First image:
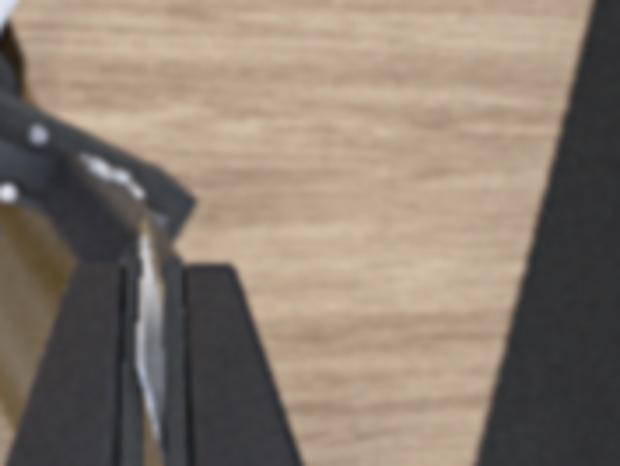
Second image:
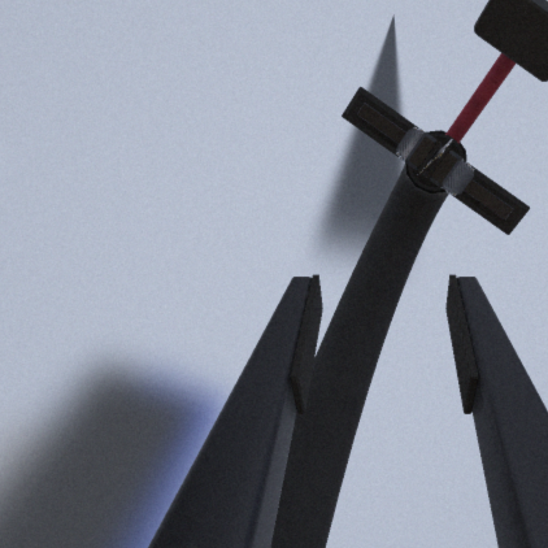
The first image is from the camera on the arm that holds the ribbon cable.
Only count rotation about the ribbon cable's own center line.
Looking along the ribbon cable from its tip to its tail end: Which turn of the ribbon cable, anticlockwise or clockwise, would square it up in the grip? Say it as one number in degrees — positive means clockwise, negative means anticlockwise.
-12
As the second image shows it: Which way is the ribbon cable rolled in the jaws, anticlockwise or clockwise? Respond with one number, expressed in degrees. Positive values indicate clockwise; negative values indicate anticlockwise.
12
